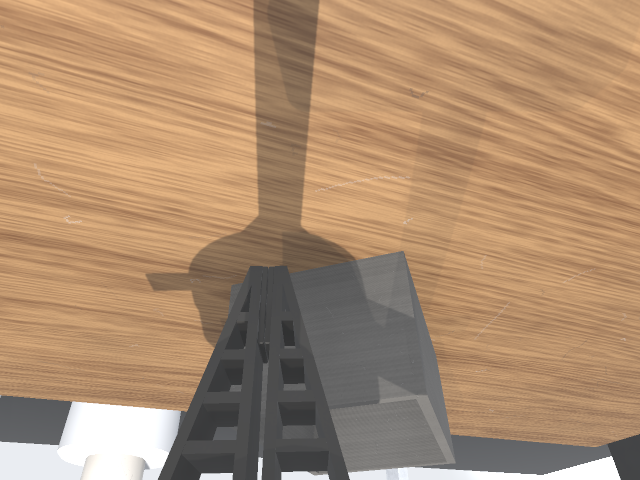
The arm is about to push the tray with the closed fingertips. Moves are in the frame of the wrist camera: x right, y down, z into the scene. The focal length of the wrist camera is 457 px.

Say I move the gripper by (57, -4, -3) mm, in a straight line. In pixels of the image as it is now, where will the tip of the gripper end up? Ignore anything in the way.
(459, 266)

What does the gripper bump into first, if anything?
Nothing

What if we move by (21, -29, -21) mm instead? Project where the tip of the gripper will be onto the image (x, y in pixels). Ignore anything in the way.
(341, 173)

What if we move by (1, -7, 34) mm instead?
(281, 254)

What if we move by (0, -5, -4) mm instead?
(268, 263)

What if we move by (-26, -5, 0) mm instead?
(185, 262)

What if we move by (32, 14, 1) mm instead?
(372, 322)

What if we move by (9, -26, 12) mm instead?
(301, 197)
